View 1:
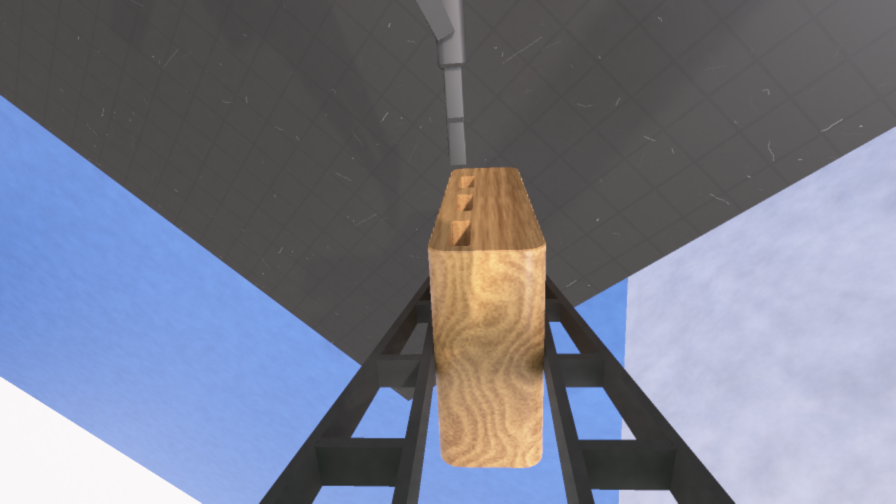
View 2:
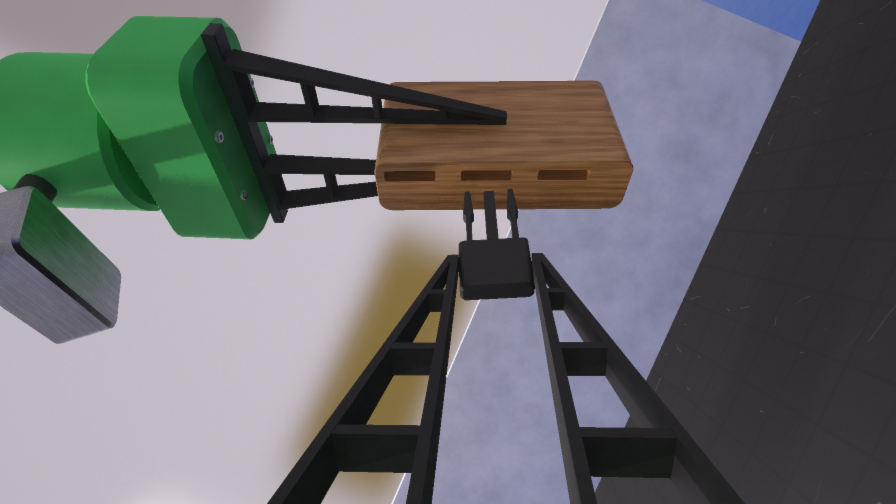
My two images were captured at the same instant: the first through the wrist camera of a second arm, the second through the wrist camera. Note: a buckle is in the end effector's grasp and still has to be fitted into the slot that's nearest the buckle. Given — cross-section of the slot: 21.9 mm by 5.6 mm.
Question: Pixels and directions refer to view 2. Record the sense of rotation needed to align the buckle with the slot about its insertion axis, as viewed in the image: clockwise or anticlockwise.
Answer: clockwise
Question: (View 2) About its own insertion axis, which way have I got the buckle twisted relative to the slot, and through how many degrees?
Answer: Counterclockwise, through 4 degrees.
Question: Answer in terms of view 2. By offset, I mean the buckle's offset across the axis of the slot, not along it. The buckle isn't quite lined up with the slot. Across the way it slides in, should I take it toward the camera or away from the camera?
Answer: away
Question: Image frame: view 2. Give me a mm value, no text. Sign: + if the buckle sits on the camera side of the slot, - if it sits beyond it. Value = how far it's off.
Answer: 1.7
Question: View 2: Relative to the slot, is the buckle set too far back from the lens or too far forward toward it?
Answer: Too far forward toward the lens, 1.7 mm.
